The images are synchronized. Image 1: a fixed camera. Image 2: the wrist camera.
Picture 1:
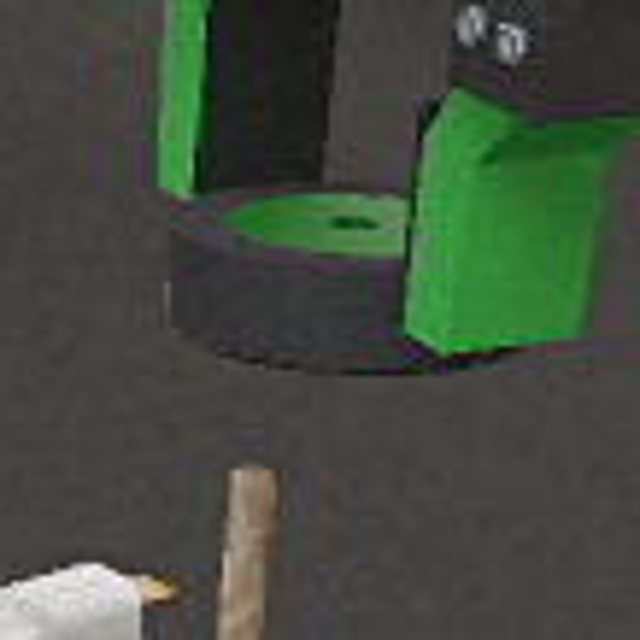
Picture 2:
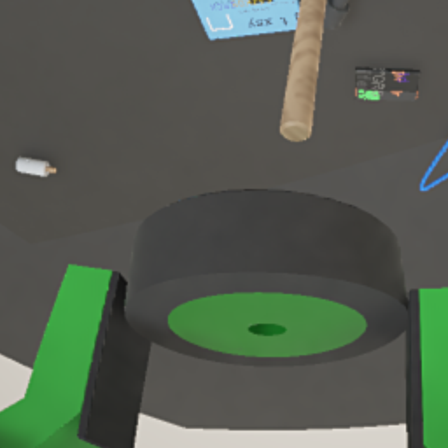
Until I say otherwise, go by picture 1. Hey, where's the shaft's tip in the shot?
(254, 473)

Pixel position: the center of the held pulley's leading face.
(348, 327)

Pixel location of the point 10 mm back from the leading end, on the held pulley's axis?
(352, 252)

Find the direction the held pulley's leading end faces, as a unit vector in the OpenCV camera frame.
[-0.01, 0.97, 0.23]

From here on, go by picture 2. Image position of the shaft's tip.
(295, 133)

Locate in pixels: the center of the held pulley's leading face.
(266, 257)

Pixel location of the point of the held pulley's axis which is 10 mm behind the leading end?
(266, 309)

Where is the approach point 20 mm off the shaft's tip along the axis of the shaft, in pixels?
(283, 229)

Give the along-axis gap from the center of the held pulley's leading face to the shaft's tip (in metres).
0.021 m

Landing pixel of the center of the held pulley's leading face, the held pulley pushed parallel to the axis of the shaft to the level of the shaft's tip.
(279, 163)

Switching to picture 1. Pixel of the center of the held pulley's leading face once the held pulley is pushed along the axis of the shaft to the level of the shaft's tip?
(333, 476)

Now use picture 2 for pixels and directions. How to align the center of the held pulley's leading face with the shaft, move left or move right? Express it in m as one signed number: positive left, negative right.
-0.002

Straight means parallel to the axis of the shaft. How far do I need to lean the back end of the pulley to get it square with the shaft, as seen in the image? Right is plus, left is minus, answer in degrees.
-6°

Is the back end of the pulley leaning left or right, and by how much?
Right, 6°

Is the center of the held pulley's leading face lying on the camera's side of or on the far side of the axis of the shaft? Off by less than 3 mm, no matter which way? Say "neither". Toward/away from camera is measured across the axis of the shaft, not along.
Far side

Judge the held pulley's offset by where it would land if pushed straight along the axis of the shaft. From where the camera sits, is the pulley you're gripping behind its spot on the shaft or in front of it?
Behind
